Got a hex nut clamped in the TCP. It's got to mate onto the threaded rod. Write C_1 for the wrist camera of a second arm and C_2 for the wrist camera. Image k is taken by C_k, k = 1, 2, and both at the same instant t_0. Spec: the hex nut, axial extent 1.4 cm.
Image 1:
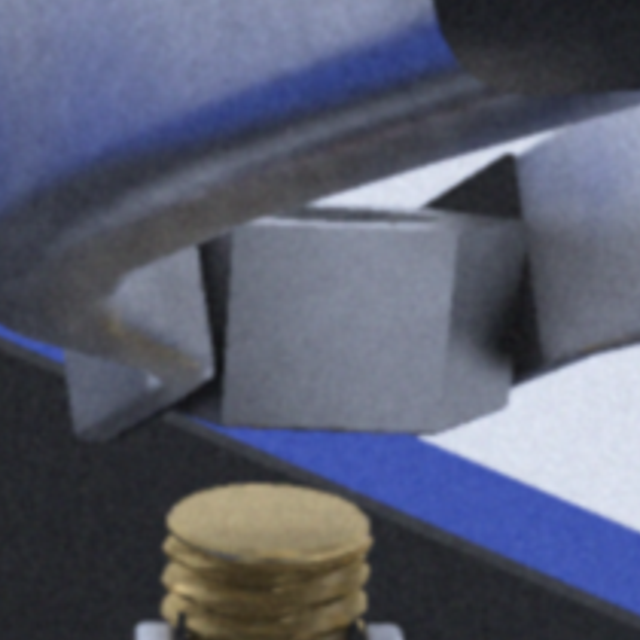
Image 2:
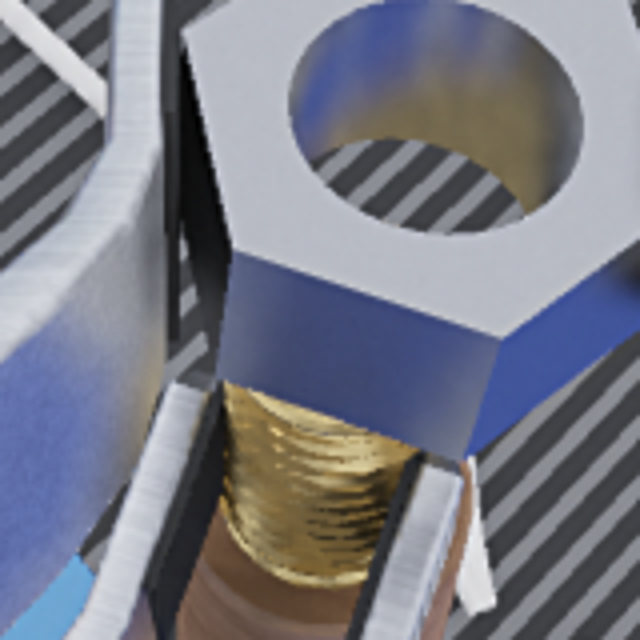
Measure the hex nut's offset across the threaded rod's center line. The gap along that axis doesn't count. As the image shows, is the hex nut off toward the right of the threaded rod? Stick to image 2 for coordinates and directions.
Yes

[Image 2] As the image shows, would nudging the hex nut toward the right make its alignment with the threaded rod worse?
Yes

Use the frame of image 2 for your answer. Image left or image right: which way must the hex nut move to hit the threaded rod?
Image left

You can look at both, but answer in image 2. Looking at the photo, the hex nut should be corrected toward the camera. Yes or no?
Yes

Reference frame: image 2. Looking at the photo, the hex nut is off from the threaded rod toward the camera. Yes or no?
No

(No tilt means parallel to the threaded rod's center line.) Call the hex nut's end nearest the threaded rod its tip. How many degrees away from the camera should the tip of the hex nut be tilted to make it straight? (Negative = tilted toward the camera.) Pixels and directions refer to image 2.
7°

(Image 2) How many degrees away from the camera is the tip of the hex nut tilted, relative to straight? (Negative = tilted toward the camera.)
-7°

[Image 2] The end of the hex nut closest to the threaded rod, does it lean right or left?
It leans left.

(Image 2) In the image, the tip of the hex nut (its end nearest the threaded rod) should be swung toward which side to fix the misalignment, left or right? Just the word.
right
